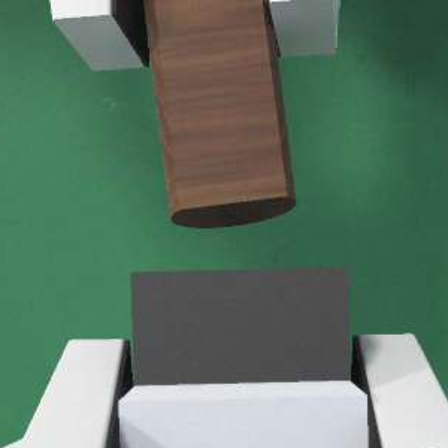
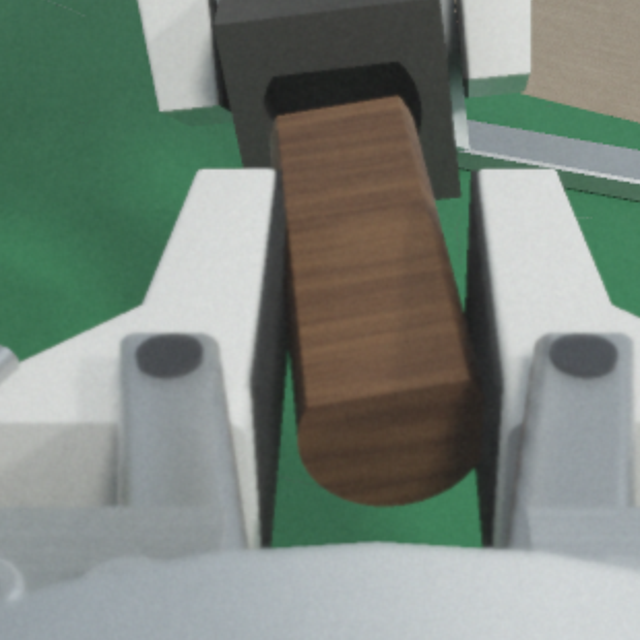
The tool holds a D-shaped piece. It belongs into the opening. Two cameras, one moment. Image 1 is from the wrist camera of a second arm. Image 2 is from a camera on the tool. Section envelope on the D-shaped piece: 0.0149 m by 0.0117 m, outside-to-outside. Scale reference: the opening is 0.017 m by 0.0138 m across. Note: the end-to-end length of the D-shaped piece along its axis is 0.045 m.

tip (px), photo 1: (233, 211)
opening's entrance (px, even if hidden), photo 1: (238, 283)
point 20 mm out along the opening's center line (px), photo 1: (234, 111)
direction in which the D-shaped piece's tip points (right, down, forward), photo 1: [0.12, 0.99, -0.01]
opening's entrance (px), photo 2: (342, 114)
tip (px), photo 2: (343, 143)
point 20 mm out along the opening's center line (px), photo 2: (338, 209)
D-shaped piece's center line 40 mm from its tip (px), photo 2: (387, 393)
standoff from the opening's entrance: 8 mm
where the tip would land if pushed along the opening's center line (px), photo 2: (344, 107)
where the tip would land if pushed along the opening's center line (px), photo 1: (235, 282)
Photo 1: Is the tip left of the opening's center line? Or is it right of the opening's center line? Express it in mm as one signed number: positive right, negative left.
0
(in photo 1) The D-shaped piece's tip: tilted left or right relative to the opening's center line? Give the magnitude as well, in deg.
right, 6°
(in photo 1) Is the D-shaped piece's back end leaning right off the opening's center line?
no
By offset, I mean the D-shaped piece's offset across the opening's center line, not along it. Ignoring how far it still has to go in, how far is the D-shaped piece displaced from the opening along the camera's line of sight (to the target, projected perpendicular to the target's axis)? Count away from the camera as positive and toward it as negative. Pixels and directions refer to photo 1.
-1 mm
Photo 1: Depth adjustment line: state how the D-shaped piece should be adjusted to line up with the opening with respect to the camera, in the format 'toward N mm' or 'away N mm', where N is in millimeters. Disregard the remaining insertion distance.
away 1 mm
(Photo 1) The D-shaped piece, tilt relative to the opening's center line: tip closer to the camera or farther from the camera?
closer
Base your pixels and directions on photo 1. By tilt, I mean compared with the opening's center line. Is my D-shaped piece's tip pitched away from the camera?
No.
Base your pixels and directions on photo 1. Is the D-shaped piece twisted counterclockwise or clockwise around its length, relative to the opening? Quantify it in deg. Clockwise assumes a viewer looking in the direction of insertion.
0°
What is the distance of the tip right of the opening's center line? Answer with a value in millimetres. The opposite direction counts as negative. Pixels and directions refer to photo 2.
0
